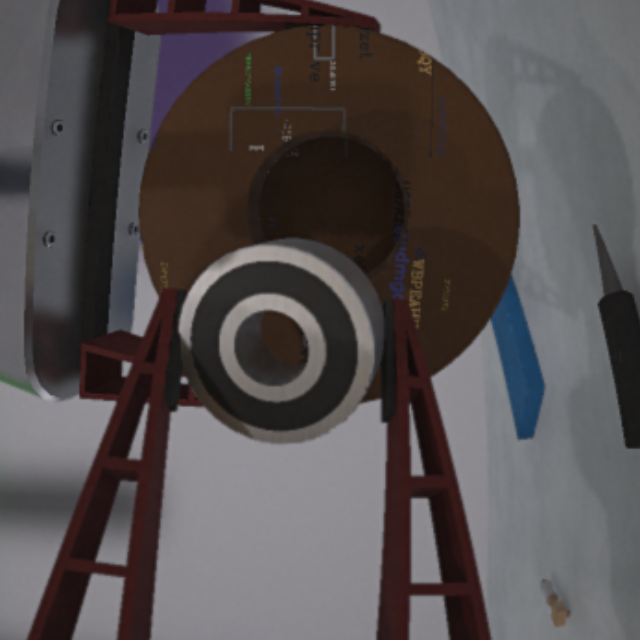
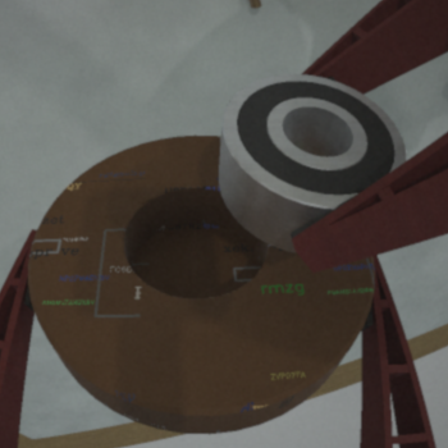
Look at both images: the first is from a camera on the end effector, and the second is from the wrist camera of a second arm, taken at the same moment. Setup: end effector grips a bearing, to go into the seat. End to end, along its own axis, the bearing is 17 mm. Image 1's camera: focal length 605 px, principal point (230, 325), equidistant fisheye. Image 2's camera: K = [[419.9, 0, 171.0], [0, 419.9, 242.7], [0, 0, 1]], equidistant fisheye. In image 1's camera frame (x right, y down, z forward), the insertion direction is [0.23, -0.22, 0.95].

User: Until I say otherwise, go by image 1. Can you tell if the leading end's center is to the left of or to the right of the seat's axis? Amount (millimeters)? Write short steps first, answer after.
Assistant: Leading end at (294, 330), seat at (326, 211)
Gap along the axis ≈ 23.6 mm
Pushed straight in, it lands at (305, 309)
Its miss has a component of 19.2 px to the left
Scale that way ≈ 3.92 px/mm
Offset = 19.2 / 3.92 = 4.9 mm
Answer: 4.9 mm left
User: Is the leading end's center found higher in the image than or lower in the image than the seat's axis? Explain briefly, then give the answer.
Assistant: Leading end at (294, 330), seat at (326, 211)
Gap along the axis ≈ 23.6 mm
Pushed straight in, it lands at (305, 309)
Its miss has a component of 98.8 px toward the bottom of the picture
Scale that way ≈ 3.9 px/mm
Offset = 98.8 / 3.9 = 25.3 mm
Answer: Lower
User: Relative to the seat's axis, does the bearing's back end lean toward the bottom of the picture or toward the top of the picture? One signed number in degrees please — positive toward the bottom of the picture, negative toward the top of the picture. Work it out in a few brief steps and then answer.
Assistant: Leading end at (294, 330)
10 mm back along its center line: (280, 340)
If it were straight, that would be at (287, 341)
The difference has a component of 0.1 px toward the top of the picture
At about 4.73 px/mm, that's 0.1 / 4.73 = 0.0 mm
Its back end leans asin(0.0 / 10) = 0° that way
Answer: 0
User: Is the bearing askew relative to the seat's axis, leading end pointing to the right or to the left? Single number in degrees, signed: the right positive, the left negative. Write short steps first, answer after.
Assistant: Leading end at (294, 330)
10 mm back along its center line: (280, 340)
If it were straight, that would be at (287, 341)
The difference has a component of 7.1 px to the left
At about 4.84 px/mm, that's 7.1 / 4.84 = 1.5 mm
Its back end leans asin(1.5 / 10) = 9° that way, so its leading end points to the right
Answer: 9
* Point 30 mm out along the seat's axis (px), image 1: (316, 216)
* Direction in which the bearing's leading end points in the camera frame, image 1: [0.37, -0.21, 0.91]
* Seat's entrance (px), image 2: (196, 236)
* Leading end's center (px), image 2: (302, 181)
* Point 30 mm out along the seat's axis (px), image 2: (195, 150)
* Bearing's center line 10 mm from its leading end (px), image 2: (311, 152)
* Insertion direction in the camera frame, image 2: [0.05, 0.64, 0.77]
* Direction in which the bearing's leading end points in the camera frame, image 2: [0.04, 0.52, 0.85]
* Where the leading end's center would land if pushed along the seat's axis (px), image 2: (287, 244)
